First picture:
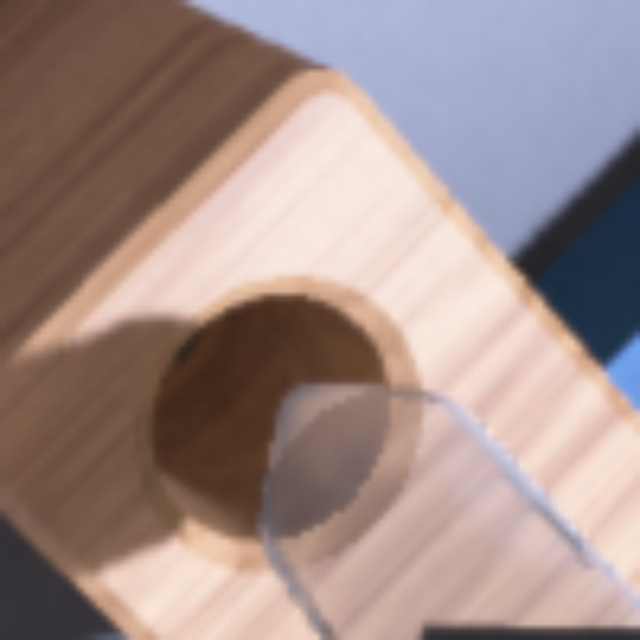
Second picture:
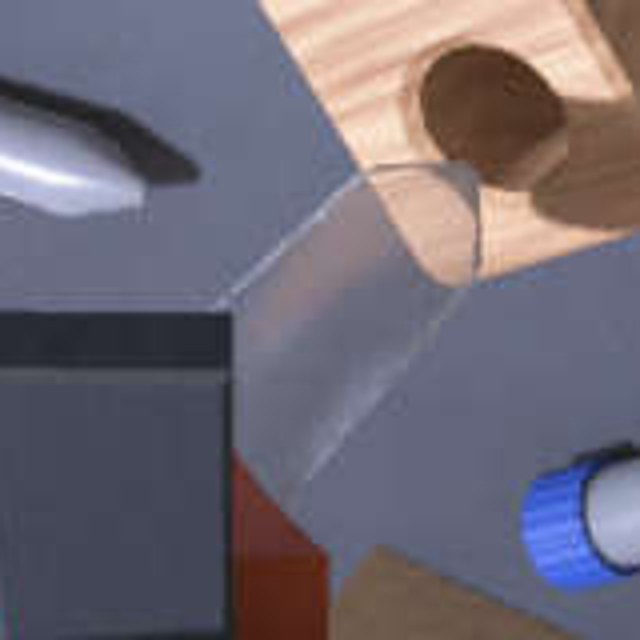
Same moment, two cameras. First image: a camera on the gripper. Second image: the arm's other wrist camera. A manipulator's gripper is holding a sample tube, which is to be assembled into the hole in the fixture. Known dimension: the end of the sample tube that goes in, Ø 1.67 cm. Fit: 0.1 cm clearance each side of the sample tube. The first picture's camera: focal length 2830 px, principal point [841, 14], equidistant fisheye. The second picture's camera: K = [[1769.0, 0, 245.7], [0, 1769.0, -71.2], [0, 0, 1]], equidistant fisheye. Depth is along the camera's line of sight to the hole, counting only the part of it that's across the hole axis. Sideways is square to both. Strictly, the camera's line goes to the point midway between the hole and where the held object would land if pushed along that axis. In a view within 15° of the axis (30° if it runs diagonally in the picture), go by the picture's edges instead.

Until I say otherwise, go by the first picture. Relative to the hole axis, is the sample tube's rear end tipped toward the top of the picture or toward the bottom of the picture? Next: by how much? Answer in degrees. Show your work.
Tip at [308, 410]
20 mm back along its center line: [409, 539]
If it were straight, that would be at [429, 500]
The difference has a component of 36.7 px toward the bottom of the picture
At about 14.78 px/mm, that's 36.7 / 14.78 = 2.5 mm
Its rear end leans asin(2.5 / 20) = 7° that way, so its tip points toward the top of the picture
So: 7° down
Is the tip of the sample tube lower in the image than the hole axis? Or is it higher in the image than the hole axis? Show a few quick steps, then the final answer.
Tip at [308, 410], hole at [282, 426]
Gap along the axis ≈ 6.2 mm
Pushed straight in, it lands at [275, 385]
Its miss has a component of 41.5 px toward the top of the picture
Scale that way ≈ 13.33 px/mm
Offset = 41.5 / 13.33 = 3.1 mm
So: higher
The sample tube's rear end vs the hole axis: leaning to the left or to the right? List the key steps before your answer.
Tip at [308, 410]
20 mm back along its center line: [409, 539]
If it were straight, that would be at [429, 500]
The difference has a component of 20.9 px to the left
At about 14.68 px/mm, that's 20.9 / 14.68 = 1.4 mm
Its rear end leans asin(1.4 / 20) = 4° that way, so its tip points to the right
So: left
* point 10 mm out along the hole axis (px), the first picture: [336, 468]
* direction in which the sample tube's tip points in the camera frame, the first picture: [-0.48, -0.29, 0.83]
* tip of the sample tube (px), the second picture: [462, 178]
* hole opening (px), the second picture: [486, 126]
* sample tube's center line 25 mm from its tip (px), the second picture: [365, 281]
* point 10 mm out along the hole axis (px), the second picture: [445, 170]
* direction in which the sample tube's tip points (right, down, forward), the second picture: [0.48, -0.29, 0.83]
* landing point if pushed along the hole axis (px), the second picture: [487, 150]
